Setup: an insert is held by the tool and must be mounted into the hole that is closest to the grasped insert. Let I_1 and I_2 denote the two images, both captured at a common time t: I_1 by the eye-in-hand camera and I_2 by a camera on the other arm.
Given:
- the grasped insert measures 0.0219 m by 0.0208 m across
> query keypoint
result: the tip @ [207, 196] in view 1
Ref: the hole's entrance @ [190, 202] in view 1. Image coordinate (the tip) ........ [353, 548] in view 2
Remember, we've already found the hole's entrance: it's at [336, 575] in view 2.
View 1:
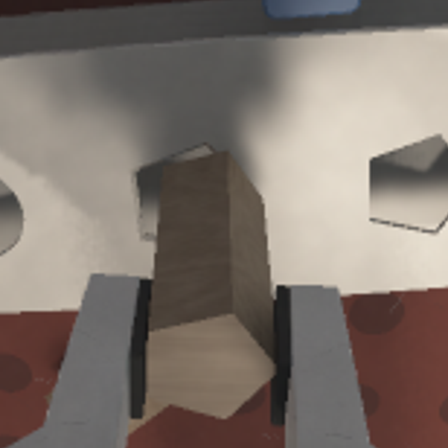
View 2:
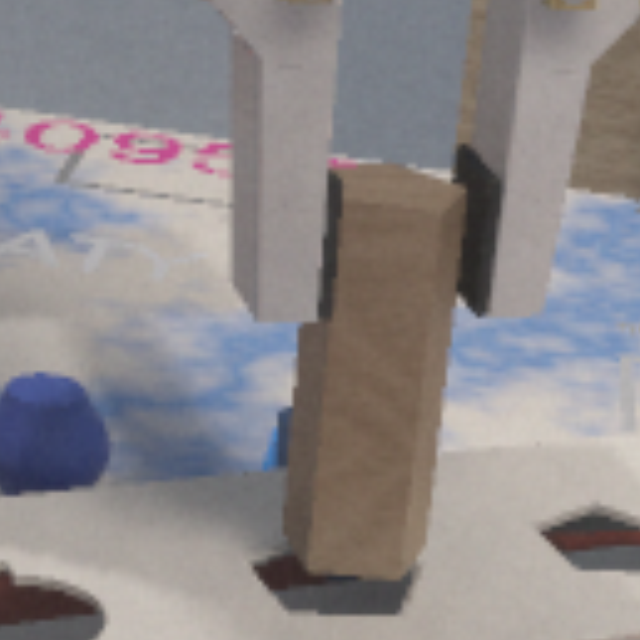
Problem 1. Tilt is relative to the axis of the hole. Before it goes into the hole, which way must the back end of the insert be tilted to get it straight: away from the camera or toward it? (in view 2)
The back end must be tilted 2° toward the camera.
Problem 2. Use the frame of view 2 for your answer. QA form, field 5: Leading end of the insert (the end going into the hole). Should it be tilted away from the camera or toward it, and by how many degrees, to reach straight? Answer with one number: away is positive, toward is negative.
2°
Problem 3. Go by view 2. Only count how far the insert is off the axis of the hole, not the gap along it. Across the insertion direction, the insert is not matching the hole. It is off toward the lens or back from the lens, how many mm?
Back from the lens, 4.1 mm.
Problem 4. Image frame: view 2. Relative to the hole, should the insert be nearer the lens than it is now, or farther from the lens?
Nearer
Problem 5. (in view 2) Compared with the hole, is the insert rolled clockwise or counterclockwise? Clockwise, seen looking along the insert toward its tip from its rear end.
clockwise
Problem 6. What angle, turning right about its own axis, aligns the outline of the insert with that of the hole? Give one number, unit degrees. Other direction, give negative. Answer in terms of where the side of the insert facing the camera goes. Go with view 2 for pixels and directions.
7
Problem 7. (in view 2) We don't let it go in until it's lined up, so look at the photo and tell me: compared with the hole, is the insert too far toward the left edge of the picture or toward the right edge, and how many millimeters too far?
Toward the right edge, 2.2 mm
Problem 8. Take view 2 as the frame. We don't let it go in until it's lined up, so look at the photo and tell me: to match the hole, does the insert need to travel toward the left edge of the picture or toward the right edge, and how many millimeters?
Toward the left edge, 2.2 mm
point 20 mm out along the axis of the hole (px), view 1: [187, 256]
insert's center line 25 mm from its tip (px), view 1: [207, 263]
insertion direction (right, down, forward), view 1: [0.00, -0.47, 0.88]
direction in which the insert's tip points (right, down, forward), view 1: [-0.02, -0.44, 0.90]
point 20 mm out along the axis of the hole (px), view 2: [347, 452]
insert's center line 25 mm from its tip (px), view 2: [370, 391]
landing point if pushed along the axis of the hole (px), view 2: [352, 564]
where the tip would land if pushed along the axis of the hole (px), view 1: [208, 190]
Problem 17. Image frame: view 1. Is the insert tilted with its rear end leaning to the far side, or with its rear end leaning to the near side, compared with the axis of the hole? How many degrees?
2° to the near side
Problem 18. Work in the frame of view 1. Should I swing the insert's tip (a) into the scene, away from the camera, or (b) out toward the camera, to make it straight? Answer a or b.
b
